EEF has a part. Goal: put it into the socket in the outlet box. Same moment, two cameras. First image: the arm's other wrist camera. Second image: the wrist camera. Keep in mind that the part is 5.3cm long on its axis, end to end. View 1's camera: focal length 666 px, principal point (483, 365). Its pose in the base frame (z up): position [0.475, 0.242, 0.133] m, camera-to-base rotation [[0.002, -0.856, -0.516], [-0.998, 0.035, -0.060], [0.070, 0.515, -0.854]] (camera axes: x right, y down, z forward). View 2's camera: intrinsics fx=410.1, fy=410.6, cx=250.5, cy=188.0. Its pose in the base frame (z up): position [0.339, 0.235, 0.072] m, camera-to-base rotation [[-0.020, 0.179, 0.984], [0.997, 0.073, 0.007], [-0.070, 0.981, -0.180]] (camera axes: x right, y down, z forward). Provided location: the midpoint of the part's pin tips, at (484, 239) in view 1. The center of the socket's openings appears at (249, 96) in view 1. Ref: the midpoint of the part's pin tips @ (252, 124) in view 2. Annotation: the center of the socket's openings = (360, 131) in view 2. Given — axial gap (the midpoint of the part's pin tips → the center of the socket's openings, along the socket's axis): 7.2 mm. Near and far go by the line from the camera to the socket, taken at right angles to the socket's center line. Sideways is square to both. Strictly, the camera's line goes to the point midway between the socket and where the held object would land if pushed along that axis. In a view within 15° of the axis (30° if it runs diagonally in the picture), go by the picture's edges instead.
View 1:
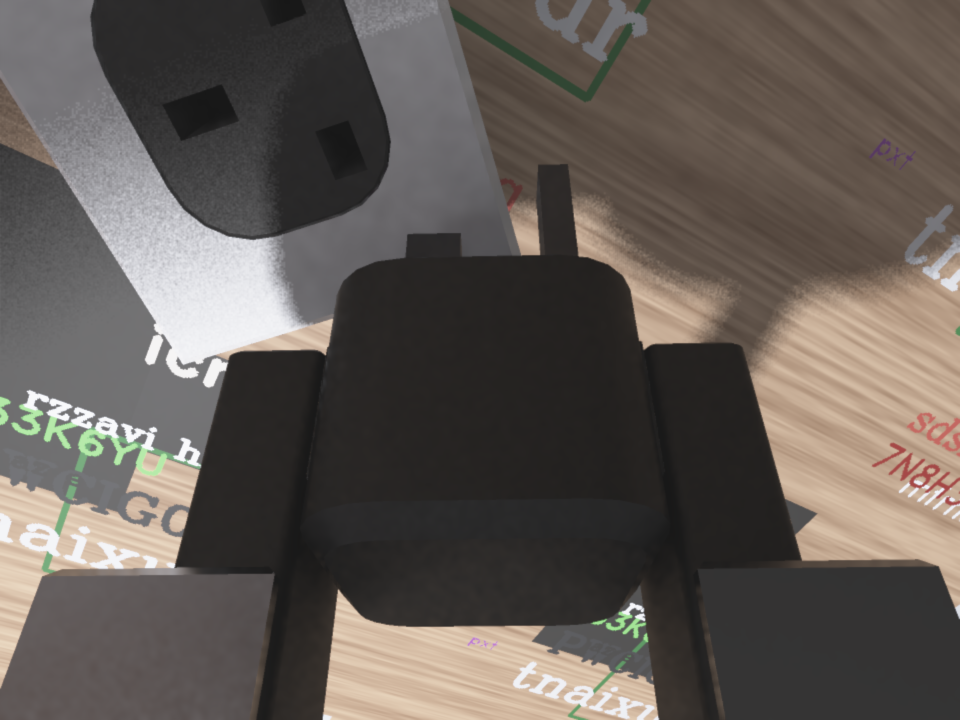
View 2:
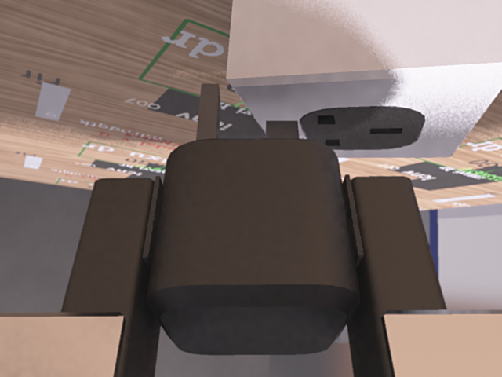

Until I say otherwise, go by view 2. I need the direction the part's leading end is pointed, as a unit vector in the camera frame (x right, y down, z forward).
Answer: [0.00, -0.82, 0.57]

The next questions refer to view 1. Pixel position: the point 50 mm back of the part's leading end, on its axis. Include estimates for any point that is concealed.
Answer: (486, 566)

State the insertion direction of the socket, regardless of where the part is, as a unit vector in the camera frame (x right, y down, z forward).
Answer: [-0.07, -0.52, 0.85]

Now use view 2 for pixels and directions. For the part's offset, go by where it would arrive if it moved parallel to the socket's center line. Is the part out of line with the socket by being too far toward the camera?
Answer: Yes

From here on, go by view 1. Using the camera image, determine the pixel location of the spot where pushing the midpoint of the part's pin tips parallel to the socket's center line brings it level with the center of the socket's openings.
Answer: (481, 223)

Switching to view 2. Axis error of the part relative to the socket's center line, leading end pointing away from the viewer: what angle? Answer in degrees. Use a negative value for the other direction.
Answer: +24

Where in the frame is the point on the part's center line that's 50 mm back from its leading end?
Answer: (253, 320)

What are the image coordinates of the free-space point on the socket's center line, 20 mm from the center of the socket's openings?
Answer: (358, 195)

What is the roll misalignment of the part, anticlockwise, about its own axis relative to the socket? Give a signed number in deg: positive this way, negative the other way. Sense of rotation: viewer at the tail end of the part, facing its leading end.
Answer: -14

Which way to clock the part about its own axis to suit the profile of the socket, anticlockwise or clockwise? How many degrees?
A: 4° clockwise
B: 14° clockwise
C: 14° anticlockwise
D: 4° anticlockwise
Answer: C

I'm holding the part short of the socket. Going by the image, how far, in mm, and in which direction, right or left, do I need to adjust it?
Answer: 30.0 mm, right

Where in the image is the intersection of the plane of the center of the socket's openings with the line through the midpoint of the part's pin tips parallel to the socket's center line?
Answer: (254, 98)

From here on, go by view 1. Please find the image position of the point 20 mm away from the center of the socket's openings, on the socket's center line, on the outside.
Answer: (210, 125)

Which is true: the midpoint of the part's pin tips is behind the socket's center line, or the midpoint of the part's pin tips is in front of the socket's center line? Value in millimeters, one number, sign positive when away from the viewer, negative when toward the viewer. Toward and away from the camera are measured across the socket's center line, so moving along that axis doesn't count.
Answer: +6.9

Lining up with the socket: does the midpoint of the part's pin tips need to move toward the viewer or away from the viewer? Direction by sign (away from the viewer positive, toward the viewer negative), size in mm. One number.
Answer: -6.9
